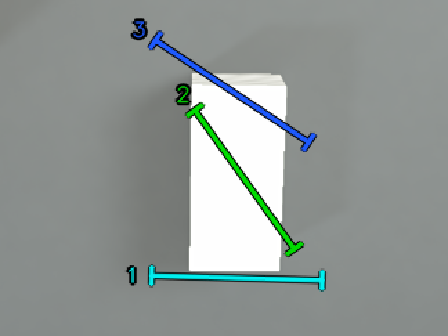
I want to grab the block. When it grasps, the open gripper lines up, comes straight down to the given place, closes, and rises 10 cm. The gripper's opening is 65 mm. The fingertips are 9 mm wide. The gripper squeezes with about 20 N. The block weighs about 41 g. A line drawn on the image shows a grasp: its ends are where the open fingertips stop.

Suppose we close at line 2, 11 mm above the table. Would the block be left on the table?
Yes.
